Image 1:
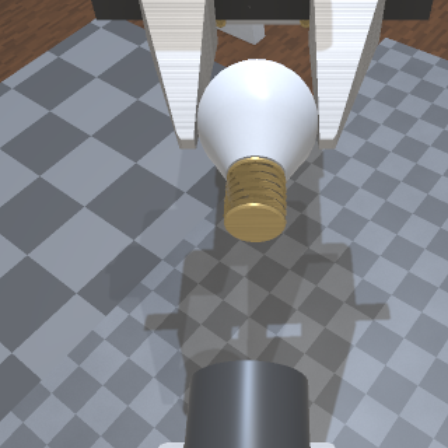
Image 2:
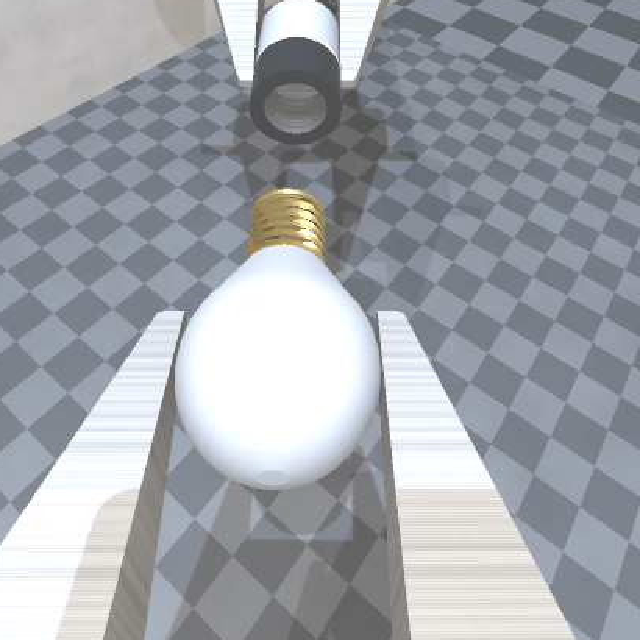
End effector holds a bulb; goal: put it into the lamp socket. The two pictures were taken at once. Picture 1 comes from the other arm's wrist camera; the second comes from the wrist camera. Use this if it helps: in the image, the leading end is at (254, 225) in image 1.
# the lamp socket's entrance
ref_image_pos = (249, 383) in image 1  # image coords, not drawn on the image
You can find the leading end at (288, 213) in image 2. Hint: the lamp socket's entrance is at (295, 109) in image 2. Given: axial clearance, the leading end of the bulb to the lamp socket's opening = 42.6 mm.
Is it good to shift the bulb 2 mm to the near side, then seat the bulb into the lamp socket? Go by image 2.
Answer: Not yet. That move goes the wrong way. Move the bulb 2 mm to the far side. Then slide it straight in.
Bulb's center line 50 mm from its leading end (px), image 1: (258, 96)
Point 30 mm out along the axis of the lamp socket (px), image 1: (253, 270)
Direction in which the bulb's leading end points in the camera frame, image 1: [0.00, 0.83, -0.56]
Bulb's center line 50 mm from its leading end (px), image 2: (275, 436)
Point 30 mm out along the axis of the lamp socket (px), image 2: (291, 181)
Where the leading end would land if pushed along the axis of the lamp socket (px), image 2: (294, 103)
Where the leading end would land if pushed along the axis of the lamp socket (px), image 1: (250, 380)
